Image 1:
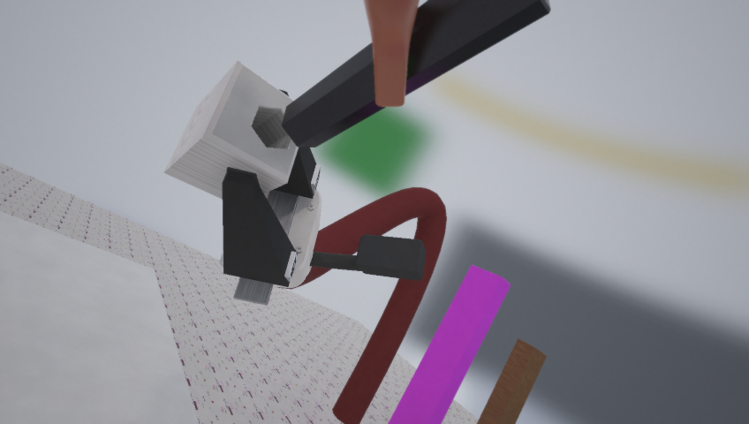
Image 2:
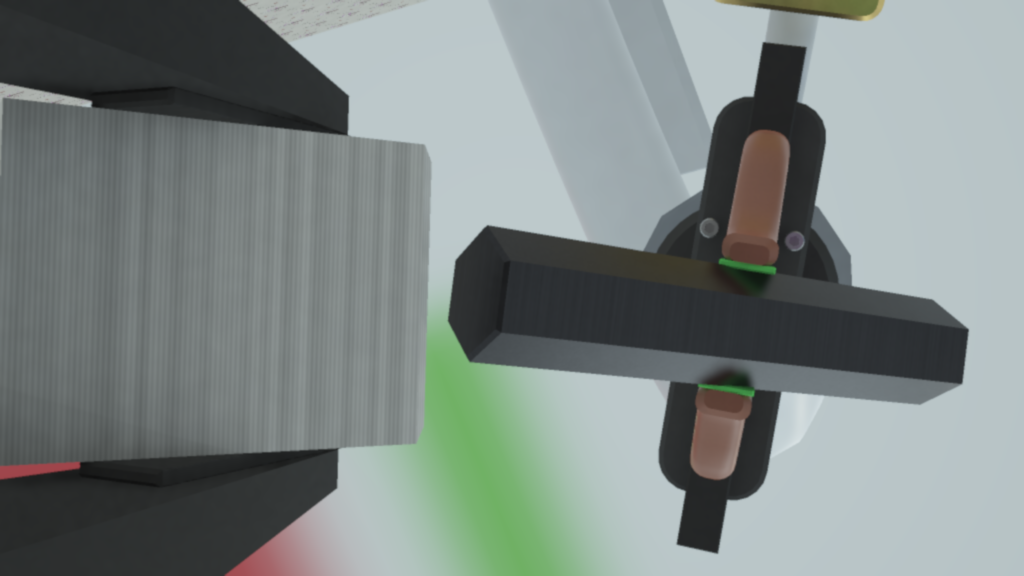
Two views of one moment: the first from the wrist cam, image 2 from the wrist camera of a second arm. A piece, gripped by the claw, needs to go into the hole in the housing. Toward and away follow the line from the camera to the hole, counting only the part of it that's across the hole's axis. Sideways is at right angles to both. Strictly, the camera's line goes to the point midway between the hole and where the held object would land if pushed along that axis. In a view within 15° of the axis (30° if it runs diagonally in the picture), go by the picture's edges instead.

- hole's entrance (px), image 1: [274, 127]
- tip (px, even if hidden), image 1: [300, 128]
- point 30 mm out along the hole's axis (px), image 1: [315, 99]
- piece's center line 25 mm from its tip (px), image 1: [341, 101]
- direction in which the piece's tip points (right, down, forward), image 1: [-0.74, 0.25, 0.62]
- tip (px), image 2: [474, 293]
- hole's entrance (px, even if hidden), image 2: [391, 289]
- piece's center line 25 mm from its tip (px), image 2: [617, 311]
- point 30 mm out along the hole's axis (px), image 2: [564, 294]
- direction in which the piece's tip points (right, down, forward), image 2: [-0.87, -0.12, -0.47]
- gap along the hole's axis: 10.0 mm
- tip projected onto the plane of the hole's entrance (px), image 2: [411, 291]
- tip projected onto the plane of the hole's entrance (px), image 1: [287, 136]
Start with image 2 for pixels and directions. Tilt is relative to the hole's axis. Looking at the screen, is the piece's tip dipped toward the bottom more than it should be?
No
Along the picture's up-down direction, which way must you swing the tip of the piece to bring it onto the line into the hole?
Downward
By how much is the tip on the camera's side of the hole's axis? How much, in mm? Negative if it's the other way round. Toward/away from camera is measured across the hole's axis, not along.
6.7
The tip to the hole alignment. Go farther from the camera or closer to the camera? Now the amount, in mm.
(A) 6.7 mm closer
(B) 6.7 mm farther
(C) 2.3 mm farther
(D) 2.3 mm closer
B
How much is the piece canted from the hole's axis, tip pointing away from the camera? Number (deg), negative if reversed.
2
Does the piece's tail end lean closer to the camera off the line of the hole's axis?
yes
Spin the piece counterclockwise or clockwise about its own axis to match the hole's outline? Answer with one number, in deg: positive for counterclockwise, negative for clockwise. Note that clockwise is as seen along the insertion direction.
-2
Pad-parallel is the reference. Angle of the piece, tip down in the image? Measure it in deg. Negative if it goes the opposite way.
-1
